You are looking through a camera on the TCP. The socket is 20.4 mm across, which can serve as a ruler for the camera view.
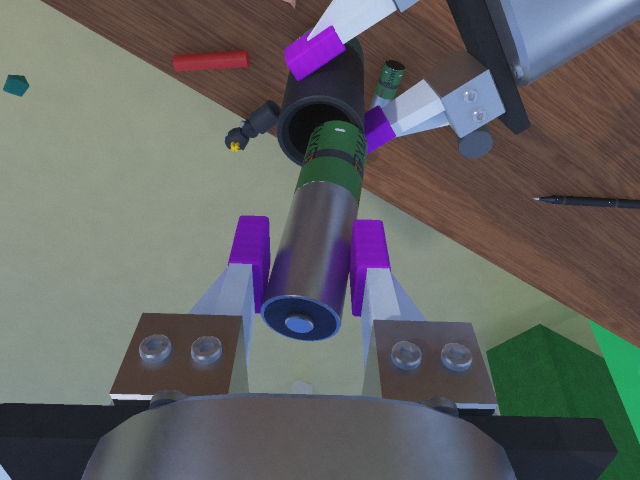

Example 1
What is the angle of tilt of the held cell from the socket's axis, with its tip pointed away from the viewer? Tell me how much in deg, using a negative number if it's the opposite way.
-3
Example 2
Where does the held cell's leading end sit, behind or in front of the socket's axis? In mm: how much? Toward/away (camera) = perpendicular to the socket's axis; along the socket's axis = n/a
1.9 mm behind
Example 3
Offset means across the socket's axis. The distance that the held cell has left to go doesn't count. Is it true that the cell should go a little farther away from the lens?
No
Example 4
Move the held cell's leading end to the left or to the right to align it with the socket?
left
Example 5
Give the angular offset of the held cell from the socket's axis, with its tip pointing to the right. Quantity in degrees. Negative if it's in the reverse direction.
6
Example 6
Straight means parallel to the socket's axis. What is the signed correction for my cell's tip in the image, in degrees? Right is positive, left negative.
-6°
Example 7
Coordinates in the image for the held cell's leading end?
(338, 144)
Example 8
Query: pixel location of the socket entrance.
(320, 136)
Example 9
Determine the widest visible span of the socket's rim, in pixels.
65
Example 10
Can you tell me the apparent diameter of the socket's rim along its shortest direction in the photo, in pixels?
55
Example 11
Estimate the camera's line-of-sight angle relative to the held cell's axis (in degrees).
37
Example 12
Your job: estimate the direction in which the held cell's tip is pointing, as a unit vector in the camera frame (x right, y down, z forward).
[0.16, -0.73, 0.66]
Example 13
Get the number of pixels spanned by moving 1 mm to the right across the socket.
3.2
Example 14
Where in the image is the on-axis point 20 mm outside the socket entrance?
(316, 176)
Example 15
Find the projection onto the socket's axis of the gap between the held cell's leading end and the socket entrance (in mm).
1.0
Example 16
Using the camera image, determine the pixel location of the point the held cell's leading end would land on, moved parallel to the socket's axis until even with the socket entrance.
(338, 142)
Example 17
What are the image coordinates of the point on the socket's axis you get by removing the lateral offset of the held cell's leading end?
(320, 138)
